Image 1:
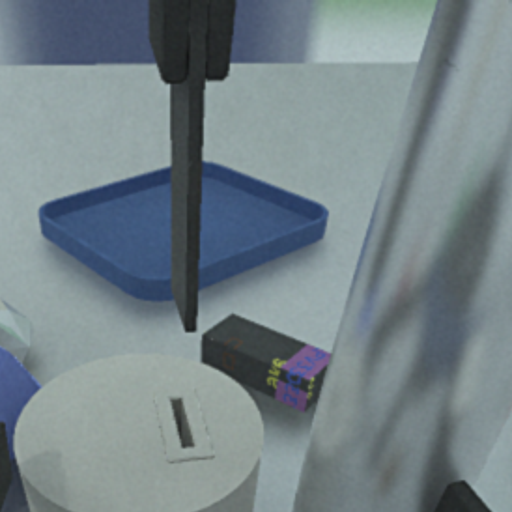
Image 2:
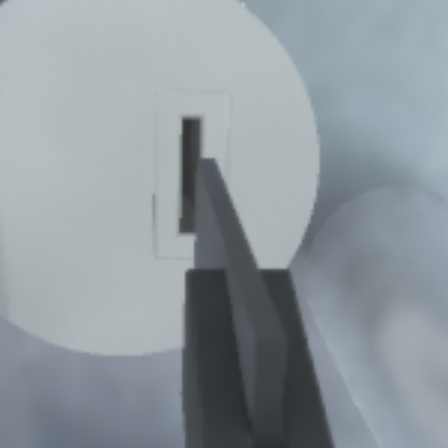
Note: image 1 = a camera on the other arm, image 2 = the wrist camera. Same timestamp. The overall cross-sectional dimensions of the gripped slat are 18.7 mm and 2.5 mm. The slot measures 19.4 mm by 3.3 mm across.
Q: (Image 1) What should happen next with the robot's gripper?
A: It's lined up and straight, so guide it straight in.
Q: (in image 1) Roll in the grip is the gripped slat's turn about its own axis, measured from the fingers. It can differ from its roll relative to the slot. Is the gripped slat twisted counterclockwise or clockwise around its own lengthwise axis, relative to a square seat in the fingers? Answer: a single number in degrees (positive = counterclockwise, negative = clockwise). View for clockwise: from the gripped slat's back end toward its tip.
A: 0
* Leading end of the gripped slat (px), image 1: (183, 309)
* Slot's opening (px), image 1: (181, 420)
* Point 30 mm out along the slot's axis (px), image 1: (183, 319)
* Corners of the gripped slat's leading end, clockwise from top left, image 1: (171, 289), (181, 288), (197, 332), (185, 333)
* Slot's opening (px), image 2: (190, 177)
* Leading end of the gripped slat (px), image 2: (204, 225)
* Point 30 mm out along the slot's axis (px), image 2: (203, 220)
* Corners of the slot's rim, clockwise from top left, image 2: (181, 118), (202, 118), (199, 235), (179, 235)
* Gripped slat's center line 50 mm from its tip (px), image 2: (237, 340)
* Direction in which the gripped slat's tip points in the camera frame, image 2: [-0.01, -0.31, 0.95]
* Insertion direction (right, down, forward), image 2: [-0.01, -0.31, 0.95]
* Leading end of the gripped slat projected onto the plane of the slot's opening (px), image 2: (190, 177)
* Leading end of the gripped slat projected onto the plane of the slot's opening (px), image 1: (181, 420)
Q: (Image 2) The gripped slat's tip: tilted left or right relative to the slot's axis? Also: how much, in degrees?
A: 0 deg
